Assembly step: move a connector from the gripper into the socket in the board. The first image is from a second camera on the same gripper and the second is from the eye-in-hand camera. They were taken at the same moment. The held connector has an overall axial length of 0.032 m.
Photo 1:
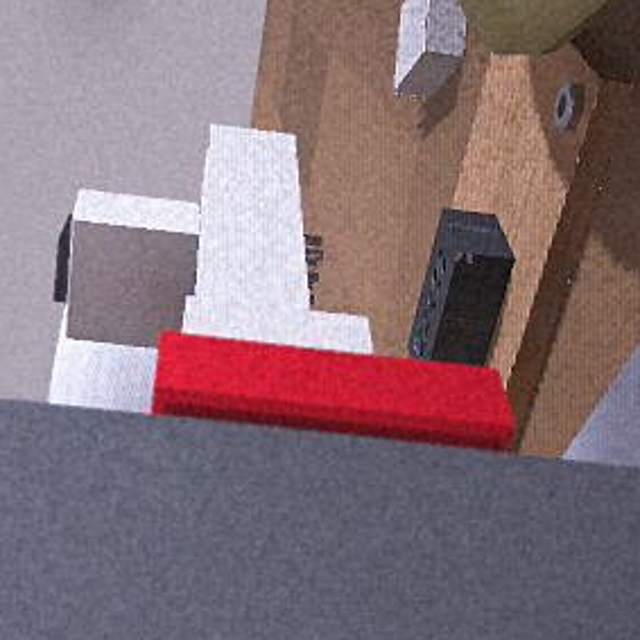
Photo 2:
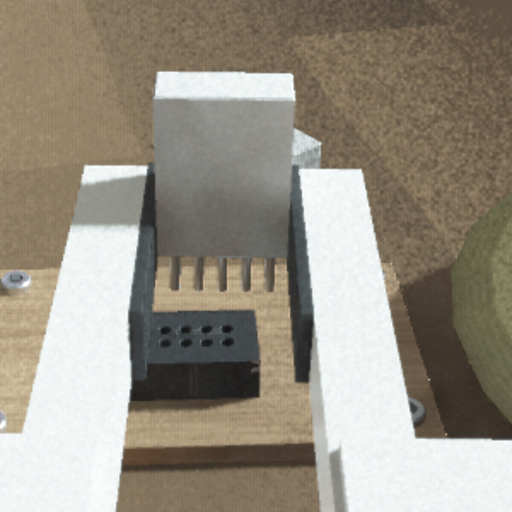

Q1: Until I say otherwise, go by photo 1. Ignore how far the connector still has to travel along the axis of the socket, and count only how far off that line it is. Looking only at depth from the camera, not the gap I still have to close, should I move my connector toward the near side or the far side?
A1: Toward the far side.

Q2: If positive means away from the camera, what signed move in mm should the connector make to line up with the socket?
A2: +12.3 mm
